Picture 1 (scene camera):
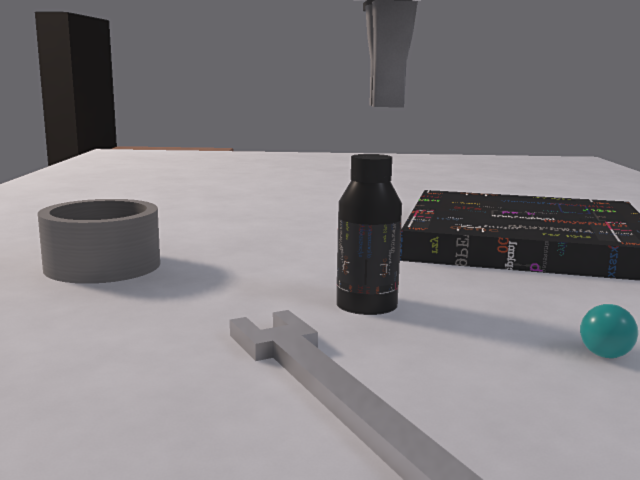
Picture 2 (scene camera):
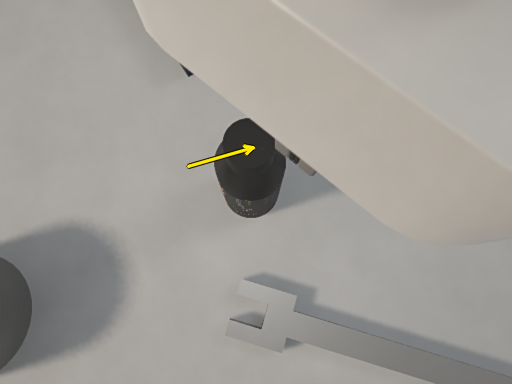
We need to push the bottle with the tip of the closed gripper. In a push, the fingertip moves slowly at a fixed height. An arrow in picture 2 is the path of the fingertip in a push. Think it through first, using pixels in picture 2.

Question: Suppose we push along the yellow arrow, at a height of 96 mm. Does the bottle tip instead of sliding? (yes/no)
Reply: Center of mass: [250, 175]
Path: [188, 166] to [253, 147]
The push is 96 mm up, and the edge of the base is 22 mm past the center of mass.
Tipping takes table friction over about 0.2, and most tables have more.
Answer: yes
